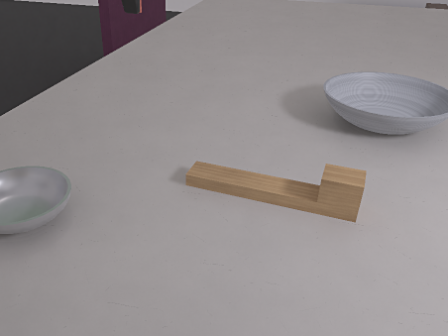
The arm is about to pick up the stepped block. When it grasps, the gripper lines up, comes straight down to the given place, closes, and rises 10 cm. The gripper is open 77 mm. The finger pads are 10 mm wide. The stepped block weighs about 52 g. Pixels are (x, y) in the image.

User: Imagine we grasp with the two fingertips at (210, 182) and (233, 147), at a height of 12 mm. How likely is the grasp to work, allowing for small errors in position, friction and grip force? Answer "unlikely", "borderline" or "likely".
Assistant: borderline
